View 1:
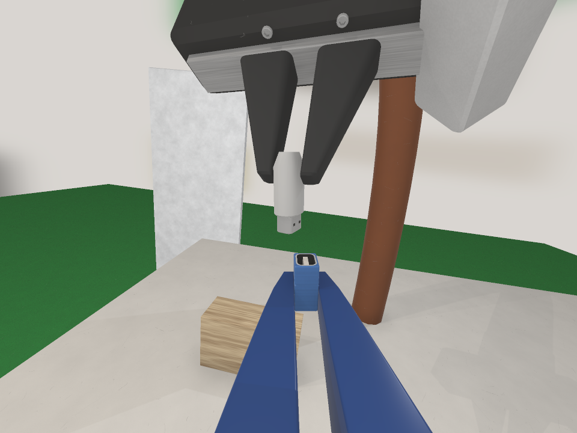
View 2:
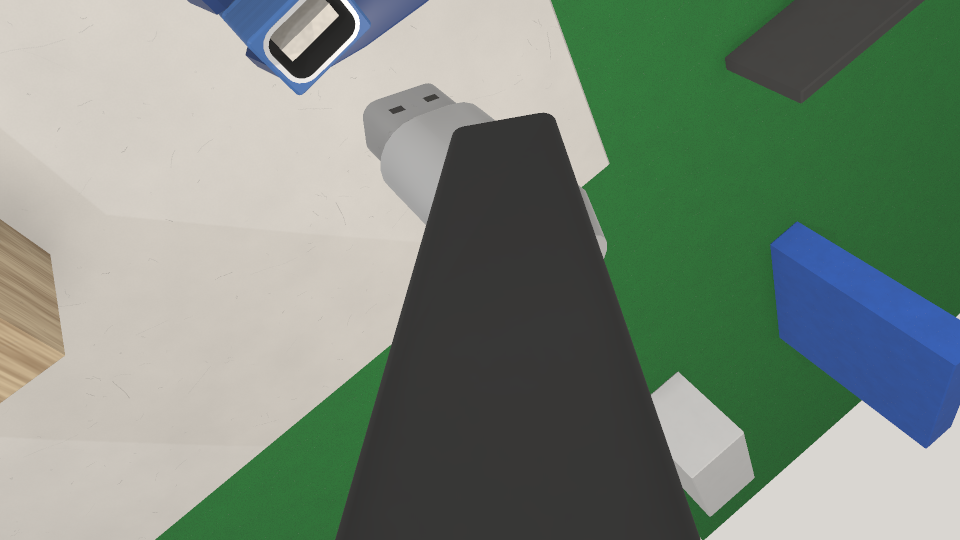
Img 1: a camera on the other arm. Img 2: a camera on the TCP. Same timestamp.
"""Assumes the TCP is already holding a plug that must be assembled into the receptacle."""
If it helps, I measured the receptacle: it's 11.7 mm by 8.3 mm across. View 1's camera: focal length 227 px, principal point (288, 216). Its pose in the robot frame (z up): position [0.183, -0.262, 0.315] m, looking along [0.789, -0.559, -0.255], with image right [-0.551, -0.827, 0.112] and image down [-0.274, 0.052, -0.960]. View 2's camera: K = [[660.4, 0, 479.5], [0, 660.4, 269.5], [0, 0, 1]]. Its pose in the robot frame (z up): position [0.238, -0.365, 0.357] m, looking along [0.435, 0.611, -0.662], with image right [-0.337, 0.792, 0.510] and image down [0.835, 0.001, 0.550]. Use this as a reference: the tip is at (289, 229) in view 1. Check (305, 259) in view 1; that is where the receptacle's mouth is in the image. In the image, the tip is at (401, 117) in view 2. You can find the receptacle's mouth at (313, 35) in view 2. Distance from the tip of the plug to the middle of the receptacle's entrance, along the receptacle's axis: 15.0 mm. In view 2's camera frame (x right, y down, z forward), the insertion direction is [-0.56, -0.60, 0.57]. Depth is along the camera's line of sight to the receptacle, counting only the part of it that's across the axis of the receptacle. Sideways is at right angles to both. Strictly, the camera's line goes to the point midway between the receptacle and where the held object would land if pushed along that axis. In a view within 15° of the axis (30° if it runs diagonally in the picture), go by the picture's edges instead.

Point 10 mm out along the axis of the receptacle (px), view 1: (306, 239)
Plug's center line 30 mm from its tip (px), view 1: (289, 161)
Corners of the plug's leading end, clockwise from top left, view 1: (275, 231), (288, 225), (302, 227), (290, 234)
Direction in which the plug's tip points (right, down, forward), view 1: [0.00, 0.96, 0.27]
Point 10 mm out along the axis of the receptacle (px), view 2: (346, 66)
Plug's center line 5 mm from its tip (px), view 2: (421, 135)
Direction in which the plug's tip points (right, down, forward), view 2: [-0.57, -0.59, 0.57]
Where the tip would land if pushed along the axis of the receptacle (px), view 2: (350, 69)
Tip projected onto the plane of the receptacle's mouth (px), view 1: (289, 259)
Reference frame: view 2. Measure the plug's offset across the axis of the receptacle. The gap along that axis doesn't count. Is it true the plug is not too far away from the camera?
No
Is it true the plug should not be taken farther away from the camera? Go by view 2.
Yes
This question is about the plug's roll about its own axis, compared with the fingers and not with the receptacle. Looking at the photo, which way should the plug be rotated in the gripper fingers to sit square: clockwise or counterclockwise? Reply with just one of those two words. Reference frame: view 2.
counterclockwise
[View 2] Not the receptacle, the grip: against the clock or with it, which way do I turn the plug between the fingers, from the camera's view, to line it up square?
against
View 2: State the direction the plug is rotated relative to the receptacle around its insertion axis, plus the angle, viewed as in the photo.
clockwise, 30.8°
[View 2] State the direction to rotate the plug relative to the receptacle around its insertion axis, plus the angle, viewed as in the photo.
counterclockwise, 30.8°
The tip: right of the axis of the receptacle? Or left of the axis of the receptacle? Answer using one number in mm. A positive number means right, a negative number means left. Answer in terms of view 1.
-8
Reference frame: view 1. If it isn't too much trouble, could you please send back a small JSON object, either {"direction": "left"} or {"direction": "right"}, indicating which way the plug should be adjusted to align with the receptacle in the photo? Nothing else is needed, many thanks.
{"direction": "right"}
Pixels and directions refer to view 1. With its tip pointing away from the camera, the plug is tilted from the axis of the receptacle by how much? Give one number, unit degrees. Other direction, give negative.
+0.9
